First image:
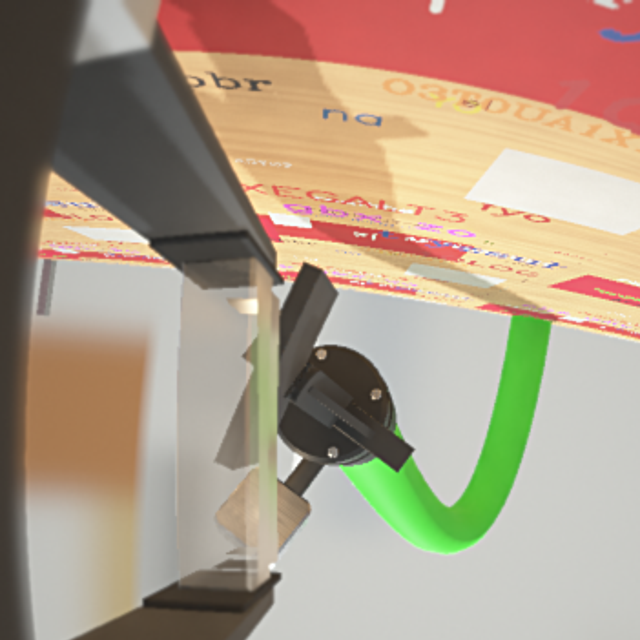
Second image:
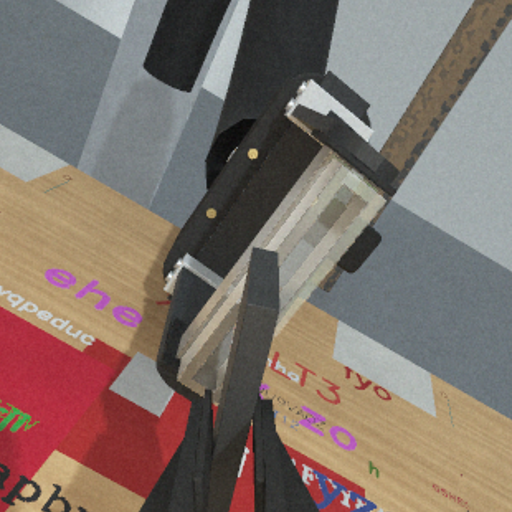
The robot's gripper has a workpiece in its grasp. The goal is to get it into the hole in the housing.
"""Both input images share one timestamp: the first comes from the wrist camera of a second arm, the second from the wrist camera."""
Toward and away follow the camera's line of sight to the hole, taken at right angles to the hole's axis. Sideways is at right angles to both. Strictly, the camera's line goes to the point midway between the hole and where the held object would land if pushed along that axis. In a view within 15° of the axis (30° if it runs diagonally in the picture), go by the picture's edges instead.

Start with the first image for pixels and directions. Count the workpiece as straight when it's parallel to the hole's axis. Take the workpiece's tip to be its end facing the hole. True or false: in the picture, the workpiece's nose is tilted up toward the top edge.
False

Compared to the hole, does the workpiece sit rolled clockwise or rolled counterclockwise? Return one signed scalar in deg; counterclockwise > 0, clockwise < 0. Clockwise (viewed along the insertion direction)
25

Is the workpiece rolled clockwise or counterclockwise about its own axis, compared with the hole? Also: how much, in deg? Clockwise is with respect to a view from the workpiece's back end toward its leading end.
counterclockwise, 25°

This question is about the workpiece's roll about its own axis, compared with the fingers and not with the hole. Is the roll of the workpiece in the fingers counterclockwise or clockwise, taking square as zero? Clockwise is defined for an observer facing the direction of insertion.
clockwise
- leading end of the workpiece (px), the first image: (266, 365)
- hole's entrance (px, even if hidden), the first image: (251, 429)
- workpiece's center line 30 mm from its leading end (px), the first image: (287, 372)
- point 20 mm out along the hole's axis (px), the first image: (268, 432)
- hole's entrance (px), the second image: (274, 297)
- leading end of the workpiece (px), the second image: (239, 363)
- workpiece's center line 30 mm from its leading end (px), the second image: (232, 425)
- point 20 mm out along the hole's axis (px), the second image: (277, 323)
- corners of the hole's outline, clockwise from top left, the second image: (343, 185), (366, 204), (215, 392), (193, 378)
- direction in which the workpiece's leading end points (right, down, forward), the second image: [0.05, -0.46, 0.89]
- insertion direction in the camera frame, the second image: [0.02, -0.41, 0.91]
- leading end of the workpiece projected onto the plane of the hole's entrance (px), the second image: (239, 354)
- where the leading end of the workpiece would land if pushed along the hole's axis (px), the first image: (260, 361)

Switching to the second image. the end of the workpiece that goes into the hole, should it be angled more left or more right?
left

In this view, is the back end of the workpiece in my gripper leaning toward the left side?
Yes
